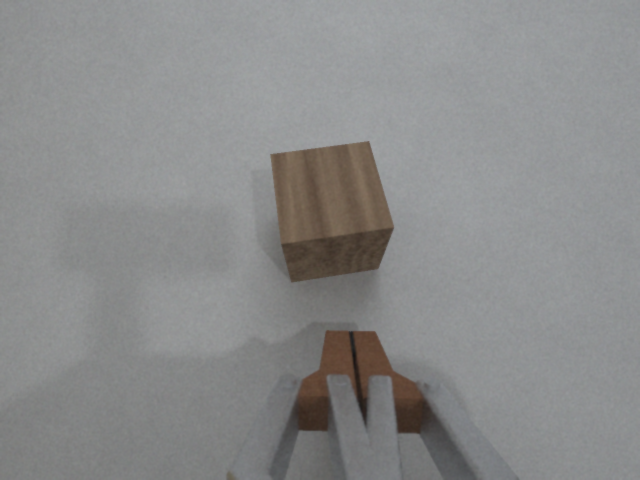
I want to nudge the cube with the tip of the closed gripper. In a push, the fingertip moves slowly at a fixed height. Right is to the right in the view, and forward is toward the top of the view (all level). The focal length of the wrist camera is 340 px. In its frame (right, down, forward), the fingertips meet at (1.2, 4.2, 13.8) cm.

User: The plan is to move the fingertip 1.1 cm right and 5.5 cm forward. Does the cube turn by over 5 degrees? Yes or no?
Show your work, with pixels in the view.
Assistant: The push goes from (350, 343) to (369, 225).
In the view, it goes mostly up.
The center of mass is at (328, 215). Projected to the push's height, it's at (327, 223).
The push's line passes right of the center of mass.
Pushing up, right of the center of mass, turns it counterclockwise.
Answer: Yes
